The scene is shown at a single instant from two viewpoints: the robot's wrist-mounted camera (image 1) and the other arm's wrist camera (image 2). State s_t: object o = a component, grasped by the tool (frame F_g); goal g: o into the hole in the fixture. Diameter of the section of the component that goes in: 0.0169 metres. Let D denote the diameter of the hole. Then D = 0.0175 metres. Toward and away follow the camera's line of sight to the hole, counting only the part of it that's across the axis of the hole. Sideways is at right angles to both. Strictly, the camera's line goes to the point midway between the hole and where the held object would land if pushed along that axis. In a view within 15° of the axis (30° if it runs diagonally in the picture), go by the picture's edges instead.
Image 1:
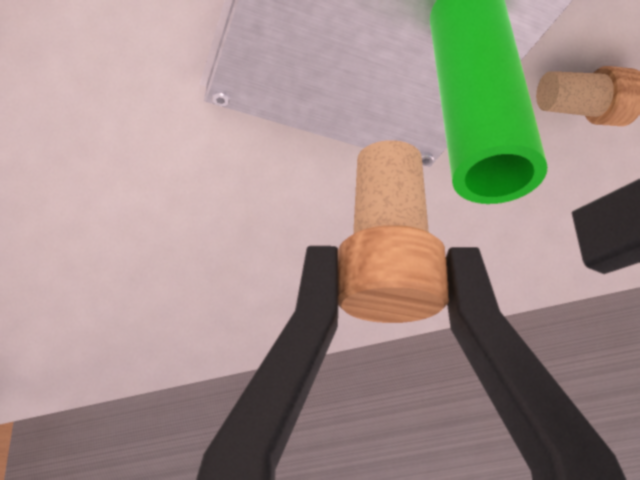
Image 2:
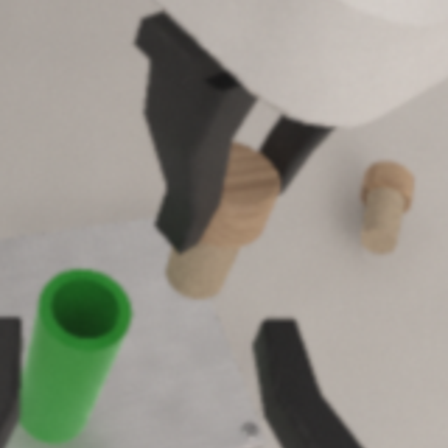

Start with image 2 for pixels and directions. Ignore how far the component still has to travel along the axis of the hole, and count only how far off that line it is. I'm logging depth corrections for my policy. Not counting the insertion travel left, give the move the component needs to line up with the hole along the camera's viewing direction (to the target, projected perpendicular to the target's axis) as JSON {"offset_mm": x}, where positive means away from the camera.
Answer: {"offset_mm": -21.0}
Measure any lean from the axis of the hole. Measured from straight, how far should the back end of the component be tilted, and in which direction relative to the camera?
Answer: 4°, toward the camera
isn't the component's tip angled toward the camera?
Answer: yes
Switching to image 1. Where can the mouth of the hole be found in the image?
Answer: (499, 176)
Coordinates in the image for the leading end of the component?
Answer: (389, 159)
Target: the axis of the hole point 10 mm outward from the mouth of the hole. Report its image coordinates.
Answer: (505, 207)
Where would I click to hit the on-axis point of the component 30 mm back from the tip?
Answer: (391, 273)
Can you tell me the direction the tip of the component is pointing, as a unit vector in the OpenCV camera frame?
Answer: [0.03, -0.89, 0.46]
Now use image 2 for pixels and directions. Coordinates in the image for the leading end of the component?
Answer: (194, 276)
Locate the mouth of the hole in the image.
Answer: (85, 308)
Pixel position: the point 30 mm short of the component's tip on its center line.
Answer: (223, 194)
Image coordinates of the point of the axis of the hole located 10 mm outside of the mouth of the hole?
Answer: (92, 287)
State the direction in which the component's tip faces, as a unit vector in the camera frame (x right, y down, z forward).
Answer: [-0.09, 0.60, 0.80]
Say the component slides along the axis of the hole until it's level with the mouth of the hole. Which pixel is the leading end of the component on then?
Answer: (192, 281)
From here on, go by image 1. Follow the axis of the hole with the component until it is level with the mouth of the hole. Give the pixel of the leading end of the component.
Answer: (388, 152)
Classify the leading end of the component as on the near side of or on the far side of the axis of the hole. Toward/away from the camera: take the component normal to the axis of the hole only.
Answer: Near side
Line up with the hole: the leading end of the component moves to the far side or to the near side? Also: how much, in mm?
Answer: Far side, 15.9 mm
